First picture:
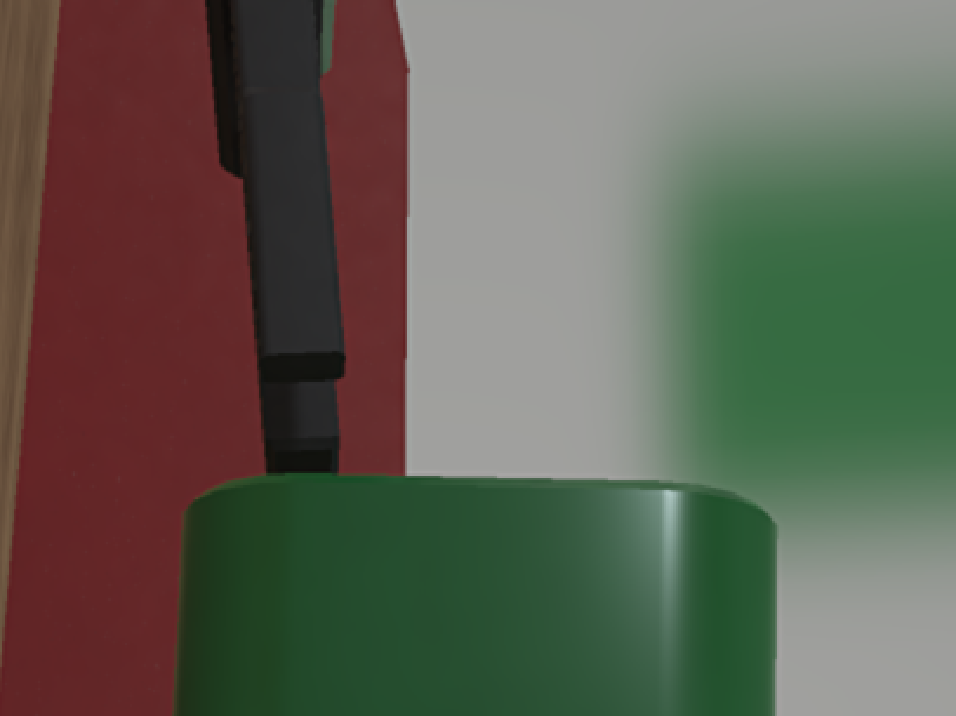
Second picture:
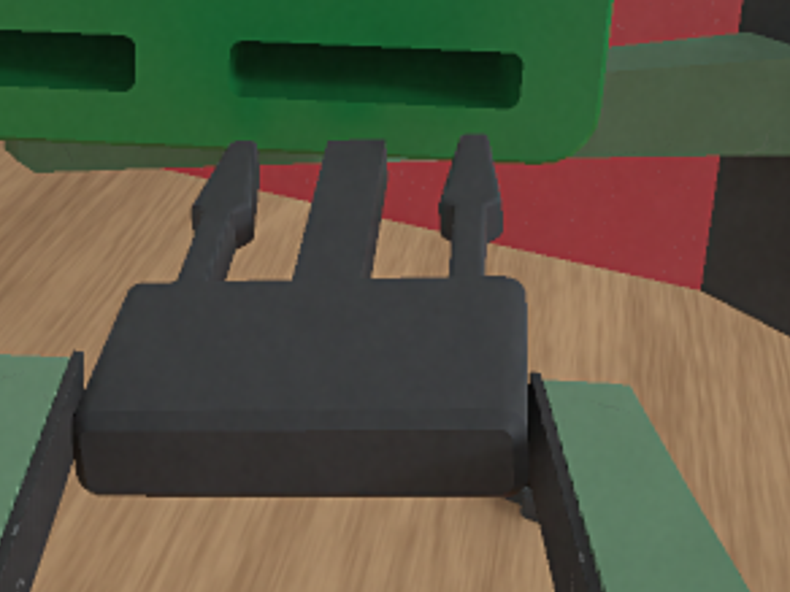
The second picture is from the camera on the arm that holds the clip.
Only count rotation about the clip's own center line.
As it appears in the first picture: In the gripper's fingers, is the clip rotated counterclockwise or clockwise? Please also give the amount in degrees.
Clockwise, 7.0 degrees
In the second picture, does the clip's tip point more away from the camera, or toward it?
Away
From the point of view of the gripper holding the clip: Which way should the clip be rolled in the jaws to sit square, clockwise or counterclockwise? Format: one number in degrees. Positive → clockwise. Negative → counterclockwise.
7.0
